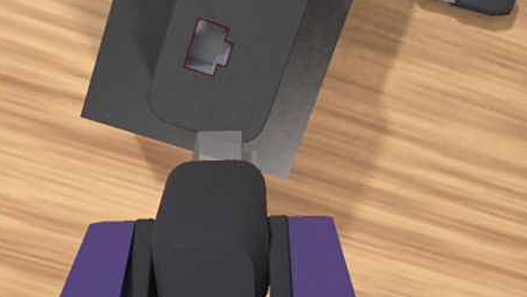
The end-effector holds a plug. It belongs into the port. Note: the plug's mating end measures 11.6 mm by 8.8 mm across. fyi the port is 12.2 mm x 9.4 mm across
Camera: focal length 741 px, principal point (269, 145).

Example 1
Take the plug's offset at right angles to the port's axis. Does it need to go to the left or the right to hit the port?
left

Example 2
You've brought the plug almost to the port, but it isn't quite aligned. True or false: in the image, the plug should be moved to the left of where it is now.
True

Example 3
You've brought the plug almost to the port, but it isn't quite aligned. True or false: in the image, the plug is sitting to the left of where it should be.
False

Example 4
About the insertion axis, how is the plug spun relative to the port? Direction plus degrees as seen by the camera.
CCW 20.1°

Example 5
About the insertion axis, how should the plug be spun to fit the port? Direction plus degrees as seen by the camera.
CW 20.1°

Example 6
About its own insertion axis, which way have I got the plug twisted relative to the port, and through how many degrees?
Counterclockwise, through 20.1 degrees.

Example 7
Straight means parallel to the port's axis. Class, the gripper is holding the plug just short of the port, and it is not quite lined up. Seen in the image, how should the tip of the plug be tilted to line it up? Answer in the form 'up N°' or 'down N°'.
down 2.1°

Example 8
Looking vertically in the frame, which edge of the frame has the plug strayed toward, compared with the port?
The bottom edge

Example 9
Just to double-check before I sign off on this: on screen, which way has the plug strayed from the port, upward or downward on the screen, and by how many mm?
Downward, 5.1 mm

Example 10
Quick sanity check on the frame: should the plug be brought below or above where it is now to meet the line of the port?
Above

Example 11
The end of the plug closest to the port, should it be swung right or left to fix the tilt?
It should be swung left.

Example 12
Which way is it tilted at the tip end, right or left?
right
